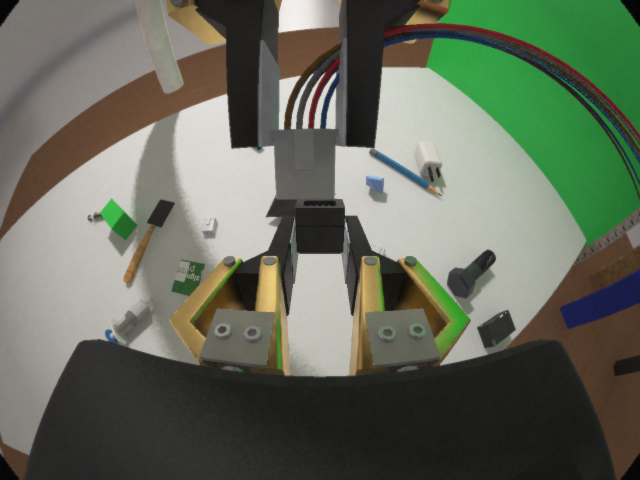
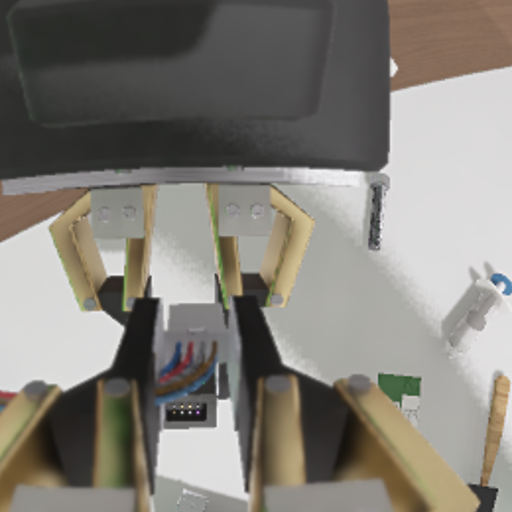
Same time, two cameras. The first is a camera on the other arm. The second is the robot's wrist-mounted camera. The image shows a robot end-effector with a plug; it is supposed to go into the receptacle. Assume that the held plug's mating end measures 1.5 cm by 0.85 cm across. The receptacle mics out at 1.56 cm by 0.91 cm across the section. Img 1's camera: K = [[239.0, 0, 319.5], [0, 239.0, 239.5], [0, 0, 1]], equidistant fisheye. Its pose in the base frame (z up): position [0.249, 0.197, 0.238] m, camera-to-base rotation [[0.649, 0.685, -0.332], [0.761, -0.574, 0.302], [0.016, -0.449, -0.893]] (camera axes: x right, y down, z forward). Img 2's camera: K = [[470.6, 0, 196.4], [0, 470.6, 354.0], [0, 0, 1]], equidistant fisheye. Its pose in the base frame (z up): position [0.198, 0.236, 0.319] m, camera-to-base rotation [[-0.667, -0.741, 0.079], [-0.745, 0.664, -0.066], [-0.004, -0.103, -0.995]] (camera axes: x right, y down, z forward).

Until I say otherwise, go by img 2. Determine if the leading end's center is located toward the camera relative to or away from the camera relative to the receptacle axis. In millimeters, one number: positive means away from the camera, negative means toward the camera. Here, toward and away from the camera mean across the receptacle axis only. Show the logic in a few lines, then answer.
Img 2: leading end at (195, 316), receptacle at (186, 412)
Img 1: leading end at (305, 195), receptacle at (319, 203)
Let g be the gap along the axis, d the offset away from img 2's camera, and s the offset to the right in img 2
s ≈ 3.7 mm
In img 2 it looks -27.3 mm out along the axis: 0.64 g + 0.77 d - 0.01 s = -27.3
In img 1 it looks 2.1 mm out along the axis: 0.96 g + 0.27 d = 2.1
Solving: g = 15.9 mm, d = -48.6 mm
Answer: -48.6
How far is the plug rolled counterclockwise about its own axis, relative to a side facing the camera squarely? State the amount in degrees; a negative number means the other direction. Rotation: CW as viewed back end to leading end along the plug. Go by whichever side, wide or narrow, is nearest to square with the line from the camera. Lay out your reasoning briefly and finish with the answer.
Across its leading end, its midline runs from (169, 316) to (221, 315)
Square to the camera, that would run from (169, 317) to (221, 314)
So it's rolled about 1° clockwise
Answer: -1
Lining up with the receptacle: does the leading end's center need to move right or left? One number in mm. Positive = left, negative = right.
3.7
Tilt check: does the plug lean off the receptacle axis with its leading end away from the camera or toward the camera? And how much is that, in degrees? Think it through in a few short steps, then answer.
Leading end at (195, 316)
10 mm back along its center line: (196, 333)
If it were straight, that would be at (196, 333)
The difference has a component of 0.0 px away from the camera
At about 3.24 px/mm, that's 0.0 / 3.24 = 0.0 mm
Its back end leans asin(0.0 / 10) = 0° that way
Answer: 0 degrees
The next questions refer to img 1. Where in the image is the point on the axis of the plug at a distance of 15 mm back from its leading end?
(305, 139)
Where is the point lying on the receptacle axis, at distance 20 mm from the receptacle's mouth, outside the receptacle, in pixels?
(319, 161)
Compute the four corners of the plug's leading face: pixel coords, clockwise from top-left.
(280, 192), (332, 191), (334, 199), (275, 199)
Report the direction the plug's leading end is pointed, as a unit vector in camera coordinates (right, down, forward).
[0.00, 0.91, 0.42]
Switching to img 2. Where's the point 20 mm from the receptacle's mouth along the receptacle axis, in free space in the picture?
(186, 449)
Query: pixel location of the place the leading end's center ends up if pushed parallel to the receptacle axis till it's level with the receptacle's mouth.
(194, 292)
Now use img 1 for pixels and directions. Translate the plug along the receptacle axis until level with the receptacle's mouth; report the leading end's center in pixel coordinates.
(307, 248)
